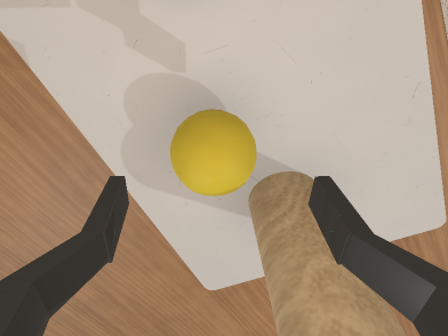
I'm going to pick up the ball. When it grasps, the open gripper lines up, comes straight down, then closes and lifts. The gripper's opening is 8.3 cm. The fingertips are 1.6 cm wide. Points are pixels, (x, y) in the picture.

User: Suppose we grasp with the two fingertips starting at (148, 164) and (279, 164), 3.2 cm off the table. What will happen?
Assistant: It's held firmly, and lifts cleanly.
